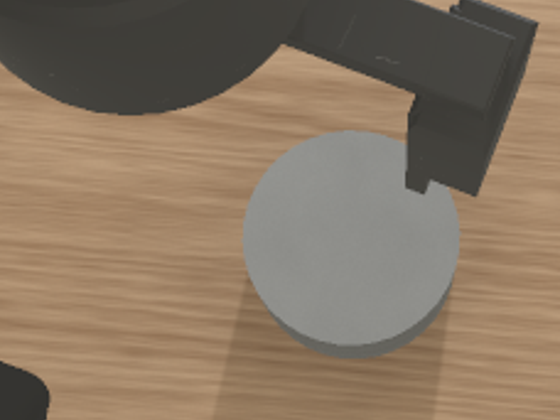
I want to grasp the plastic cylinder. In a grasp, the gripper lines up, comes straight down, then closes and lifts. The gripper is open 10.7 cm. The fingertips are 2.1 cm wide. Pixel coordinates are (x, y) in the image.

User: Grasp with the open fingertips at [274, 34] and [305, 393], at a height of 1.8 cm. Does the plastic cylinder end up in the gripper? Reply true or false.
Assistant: true
